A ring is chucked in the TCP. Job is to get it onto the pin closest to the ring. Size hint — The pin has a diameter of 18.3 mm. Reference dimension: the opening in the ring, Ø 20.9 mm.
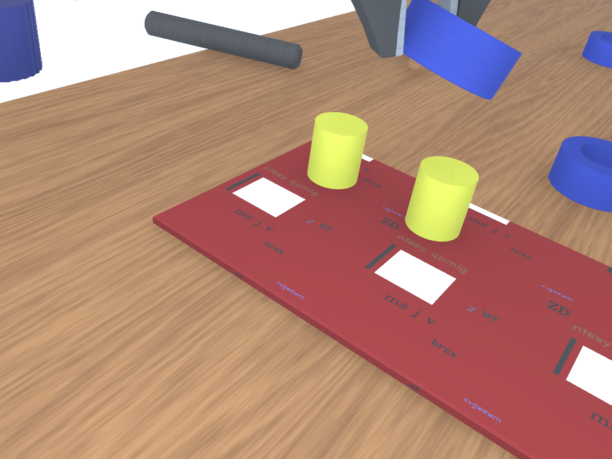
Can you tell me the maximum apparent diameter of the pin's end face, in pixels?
60
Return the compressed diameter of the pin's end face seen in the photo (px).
26
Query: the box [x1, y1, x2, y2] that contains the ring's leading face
[389, 40, 491, 100]
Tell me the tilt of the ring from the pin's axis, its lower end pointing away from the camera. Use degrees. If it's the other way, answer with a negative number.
-13
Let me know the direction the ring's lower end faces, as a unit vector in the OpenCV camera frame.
[-0.45, 0.79, 0.42]
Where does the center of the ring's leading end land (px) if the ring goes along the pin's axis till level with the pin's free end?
(418, 151)
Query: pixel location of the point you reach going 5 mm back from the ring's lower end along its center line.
(449, 54)
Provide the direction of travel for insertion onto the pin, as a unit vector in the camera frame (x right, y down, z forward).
[-0.13, 0.81, 0.57]
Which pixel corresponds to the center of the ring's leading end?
(440, 69)
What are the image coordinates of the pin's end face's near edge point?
(446, 183)
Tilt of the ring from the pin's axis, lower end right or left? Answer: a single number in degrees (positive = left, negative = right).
16
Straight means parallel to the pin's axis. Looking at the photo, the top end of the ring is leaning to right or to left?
right
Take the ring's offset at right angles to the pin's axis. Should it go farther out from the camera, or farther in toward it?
Farther in toward the camera, 7.4 mm.
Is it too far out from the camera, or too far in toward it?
Too far out from the camera, 7.4 mm.
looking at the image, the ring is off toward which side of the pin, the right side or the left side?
the left side
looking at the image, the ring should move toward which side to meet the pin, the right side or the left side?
the right side
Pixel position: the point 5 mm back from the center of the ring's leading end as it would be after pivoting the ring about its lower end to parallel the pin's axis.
(444, 53)
